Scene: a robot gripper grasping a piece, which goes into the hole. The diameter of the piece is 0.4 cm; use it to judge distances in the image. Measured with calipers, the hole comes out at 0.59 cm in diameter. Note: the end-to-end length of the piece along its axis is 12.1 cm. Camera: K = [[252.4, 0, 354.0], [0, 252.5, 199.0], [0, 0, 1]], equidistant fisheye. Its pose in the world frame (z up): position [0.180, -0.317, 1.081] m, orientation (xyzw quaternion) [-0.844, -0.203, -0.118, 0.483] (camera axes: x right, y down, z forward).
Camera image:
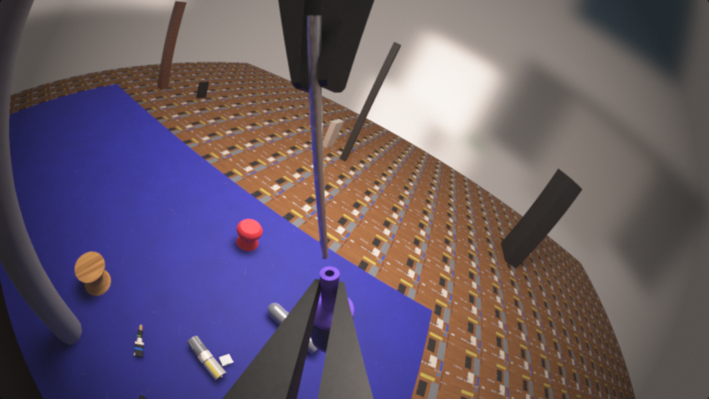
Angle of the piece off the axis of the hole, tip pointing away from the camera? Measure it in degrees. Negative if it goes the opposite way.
19
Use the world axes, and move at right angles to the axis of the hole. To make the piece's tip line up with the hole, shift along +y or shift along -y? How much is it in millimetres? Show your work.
Move right ≈ 2.6 mm, along [0.88, 0.32, 0.34]
Move farther from the camera ≈ -4.1 mm, along [-0.30, 0.95, -0.12]
y: 2.6 × 0.32 + -4.1 × 0.95 = -3.1 mm
=> 3.1 mm -y
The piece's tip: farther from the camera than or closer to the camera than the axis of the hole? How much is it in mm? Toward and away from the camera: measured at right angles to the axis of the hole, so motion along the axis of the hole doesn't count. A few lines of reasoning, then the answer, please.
Tip at (324, 256), hole at (329, 273)
Gap along the axis ≈ 9.9 mm
Pushed straight in, it lands at (325, 268)
Its miss has a component of 4.8 px farther from the camera
Scale that way ≈ 1.16 px/mm
Offset = 4.8 / 1.16 = 4.1 mm
=> 4.1 mm farther
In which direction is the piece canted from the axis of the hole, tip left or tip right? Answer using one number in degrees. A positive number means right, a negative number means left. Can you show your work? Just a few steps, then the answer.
Tip at (324, 256)
50 mm back along its center line: (320, 197)
If it were straight, that would be at (323, 176)
The difference has a component of 2.9 px left
At about 2.21 px/mm, that's 2.9 / 2.21 = 1.3 mm
Its back end leans asin(1.3 / 50) = 1° that way, so its tip points right
=> 1
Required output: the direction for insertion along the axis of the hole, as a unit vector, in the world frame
[0.36, 0.00, -0.93]
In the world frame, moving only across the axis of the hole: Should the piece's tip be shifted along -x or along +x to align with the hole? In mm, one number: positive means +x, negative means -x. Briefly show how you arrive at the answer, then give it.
Move right ≈ 2.6 mm, along [0.88, 0.32, 0.34]
Move farther from the camera ≈ -4.1 mm, along [-0.30, 0.95, -0.12]
x: 2.6 × 0.88 + -4.1 × -0.3 = 3.5 mm
=> 3.5
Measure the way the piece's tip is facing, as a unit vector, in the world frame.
[0.26, 0.31, -0.91]
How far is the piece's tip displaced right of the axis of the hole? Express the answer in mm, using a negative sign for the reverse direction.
-2.6
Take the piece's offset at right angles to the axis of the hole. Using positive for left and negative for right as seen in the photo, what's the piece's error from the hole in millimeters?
+2.6 mm
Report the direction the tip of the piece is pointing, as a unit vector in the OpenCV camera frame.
[-0.05, 0.68, 0.73]
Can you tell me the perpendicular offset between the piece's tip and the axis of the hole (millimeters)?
4.8
